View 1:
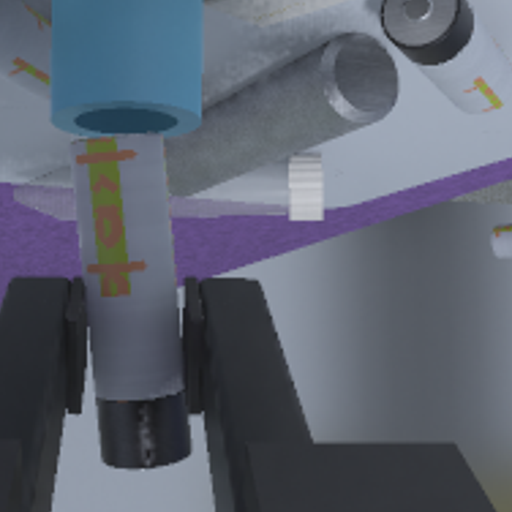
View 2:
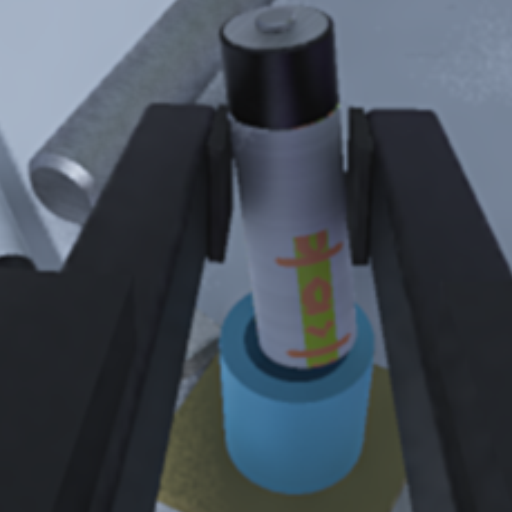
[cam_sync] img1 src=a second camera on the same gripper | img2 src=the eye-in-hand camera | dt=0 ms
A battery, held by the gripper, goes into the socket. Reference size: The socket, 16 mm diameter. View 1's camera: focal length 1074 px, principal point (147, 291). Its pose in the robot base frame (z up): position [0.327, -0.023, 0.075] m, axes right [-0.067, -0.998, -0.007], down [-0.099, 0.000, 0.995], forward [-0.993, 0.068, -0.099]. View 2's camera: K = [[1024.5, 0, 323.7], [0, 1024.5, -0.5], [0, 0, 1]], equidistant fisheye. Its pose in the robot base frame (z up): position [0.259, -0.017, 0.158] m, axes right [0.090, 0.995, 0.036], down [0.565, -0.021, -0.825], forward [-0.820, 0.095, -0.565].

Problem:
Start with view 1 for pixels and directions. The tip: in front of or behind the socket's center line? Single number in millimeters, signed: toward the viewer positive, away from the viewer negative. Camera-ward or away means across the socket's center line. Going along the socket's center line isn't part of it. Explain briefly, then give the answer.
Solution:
View 1: tip at (115, 136), socket at (126, 122)
View 2: tip at (308, 336), socket at (297, 339)
Let g be the gap along the axis, d the offset away from view 1's camera, and s the offset to the right in view 1
s ≈ -1.6 mm
In view 1 it looks 2.2 mm out along the axis: 0.97 g + 0.25 d = 2.2
In view 2 it looks 0.4 mm out along the axis: 0.6 g + 0.8 d = 0.4
Solving: g = 2.7 mm, d = -1.5 mm
Final answer: +1.5
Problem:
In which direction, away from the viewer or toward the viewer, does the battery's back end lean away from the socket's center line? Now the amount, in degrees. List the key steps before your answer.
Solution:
If it were straight, the battery would be seen about 76° from end-on
It's seen about 88° from end-on
Its back end leans 88 - 76 = 12° away from the viewer, so its tip points toward the viewer
Final answer: Away, 12 deg
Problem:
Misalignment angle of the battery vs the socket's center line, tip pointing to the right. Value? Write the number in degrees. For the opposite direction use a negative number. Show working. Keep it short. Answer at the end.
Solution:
Tip at (115, 136)
50 mm back along its center line: (147, 457)
If it were straight, that would be at (112, 470)
The difference has a component of 35.4 px to the right
At about 6.59 px/mm, that's 35.4 / 6.59 = 5.4 mm
Its back end leans asin(5.4 / 50) = 6° that way, so its tip points to the left
Final answer: -6
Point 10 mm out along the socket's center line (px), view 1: (125, 186)
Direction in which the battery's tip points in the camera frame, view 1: [-0.10, -0.99, -0.11]
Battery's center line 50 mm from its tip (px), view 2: (275, 25)
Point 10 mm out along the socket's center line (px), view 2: (298, 298)
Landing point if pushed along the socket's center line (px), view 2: (307, 347)
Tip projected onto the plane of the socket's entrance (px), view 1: (115, 119)
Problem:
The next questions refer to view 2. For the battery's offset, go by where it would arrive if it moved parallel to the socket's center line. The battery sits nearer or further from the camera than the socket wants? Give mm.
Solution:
Nearer, 1.4 mm.
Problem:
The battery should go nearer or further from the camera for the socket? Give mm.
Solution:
Further, 1.4 mm.
